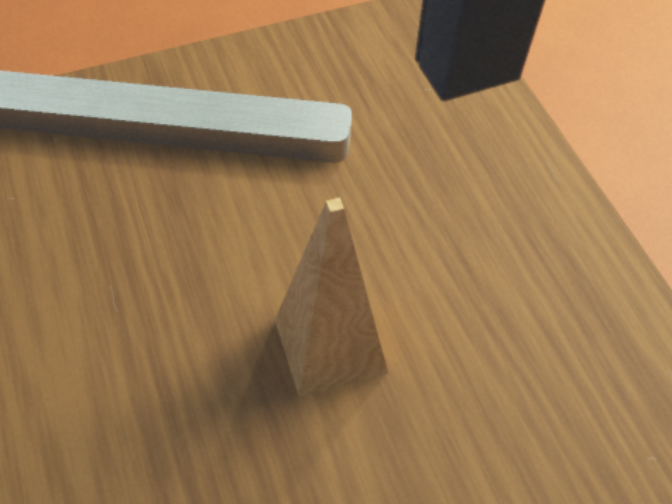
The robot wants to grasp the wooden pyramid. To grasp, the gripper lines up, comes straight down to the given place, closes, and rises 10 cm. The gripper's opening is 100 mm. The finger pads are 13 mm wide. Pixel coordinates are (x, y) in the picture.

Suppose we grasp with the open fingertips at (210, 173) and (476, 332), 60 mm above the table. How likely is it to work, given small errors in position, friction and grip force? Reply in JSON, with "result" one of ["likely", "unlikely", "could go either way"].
{"result": "likely"}
